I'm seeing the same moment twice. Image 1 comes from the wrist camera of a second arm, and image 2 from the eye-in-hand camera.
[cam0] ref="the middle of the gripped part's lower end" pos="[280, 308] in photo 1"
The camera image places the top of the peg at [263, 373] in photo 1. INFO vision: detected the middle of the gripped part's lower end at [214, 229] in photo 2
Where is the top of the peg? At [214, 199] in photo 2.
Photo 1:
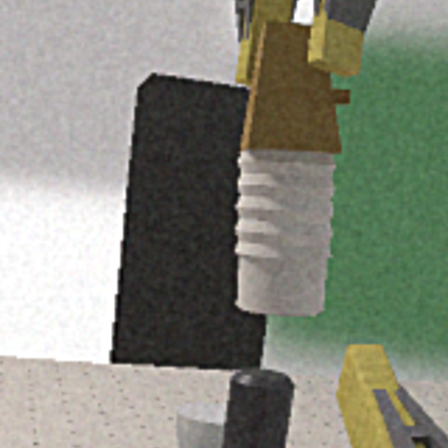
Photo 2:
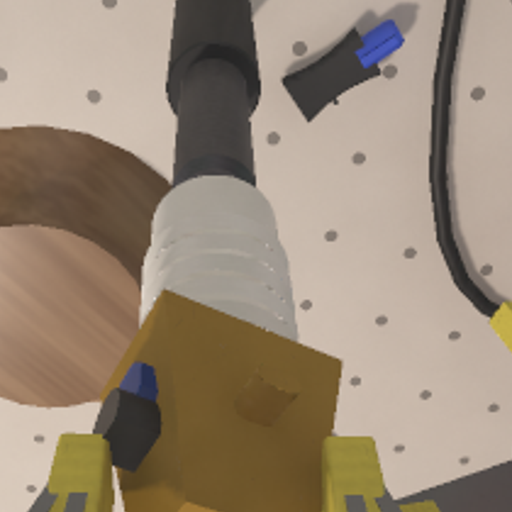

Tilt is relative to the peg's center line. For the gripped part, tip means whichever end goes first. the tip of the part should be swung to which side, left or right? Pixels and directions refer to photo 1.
left
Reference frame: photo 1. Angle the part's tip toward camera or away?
toward
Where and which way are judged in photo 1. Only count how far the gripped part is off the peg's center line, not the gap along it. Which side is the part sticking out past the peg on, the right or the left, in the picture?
right
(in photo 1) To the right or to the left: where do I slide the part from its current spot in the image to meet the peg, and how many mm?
To the left, 1.7 mm
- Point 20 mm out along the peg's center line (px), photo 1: [275, 284]
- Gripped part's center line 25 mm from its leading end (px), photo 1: [285, 195]
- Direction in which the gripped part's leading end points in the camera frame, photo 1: [-0.03, 0.98, 0.17]
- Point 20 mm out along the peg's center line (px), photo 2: [214, 257]
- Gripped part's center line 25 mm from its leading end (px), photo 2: [218, 331]
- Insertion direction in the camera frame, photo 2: [-0.01, -0.61, 0.79]
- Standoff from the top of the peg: 14.8 mm
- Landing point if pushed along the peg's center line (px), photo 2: [214, 187]
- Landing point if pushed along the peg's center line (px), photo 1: [271, 373]
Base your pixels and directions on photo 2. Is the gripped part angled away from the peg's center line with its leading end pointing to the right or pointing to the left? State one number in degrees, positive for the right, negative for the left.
-1
